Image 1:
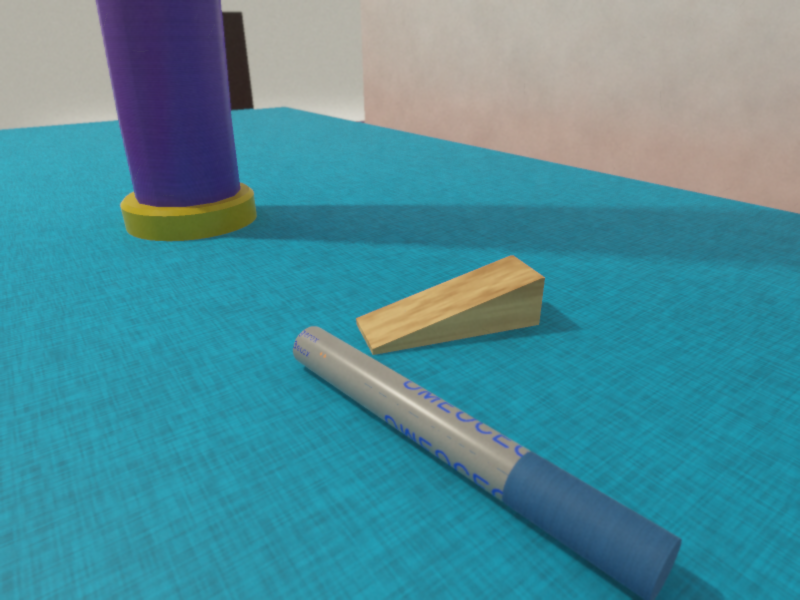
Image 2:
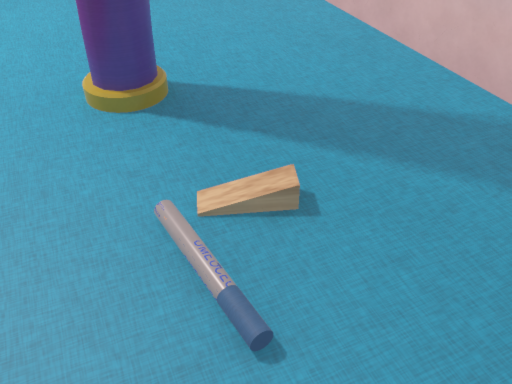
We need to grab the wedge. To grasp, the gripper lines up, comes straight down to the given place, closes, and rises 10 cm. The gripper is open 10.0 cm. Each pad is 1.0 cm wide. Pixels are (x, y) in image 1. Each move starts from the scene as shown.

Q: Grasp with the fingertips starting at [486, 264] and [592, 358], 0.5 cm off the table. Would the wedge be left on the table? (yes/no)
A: no

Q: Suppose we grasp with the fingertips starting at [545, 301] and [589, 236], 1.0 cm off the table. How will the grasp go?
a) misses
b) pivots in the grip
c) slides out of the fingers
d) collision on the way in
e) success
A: d

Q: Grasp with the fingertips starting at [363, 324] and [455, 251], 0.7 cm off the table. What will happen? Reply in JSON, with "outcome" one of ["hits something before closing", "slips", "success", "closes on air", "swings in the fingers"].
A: {"outcome": "slips"}

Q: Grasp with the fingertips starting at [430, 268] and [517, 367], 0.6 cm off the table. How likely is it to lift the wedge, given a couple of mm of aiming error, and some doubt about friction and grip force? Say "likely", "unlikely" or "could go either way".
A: likely

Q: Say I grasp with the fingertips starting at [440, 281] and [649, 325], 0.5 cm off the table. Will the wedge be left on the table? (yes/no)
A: yes

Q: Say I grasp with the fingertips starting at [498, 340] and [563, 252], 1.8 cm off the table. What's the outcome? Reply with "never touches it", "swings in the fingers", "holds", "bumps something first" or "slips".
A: slips

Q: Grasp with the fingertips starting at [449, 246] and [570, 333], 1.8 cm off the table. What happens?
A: It's held firmly, and lifts cleanly.

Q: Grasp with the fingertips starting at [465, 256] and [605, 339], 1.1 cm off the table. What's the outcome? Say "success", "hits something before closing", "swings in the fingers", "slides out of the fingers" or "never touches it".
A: success

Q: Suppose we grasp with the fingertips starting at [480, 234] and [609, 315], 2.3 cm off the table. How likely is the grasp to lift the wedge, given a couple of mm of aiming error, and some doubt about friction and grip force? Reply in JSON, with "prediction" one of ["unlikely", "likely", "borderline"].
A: {"prediction": "borderline"}

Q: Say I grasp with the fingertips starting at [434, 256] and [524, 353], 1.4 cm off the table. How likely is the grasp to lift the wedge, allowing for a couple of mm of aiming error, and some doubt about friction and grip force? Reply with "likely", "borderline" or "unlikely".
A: likely

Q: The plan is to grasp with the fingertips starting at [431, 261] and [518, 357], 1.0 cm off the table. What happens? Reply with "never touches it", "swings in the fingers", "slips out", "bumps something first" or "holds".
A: holds
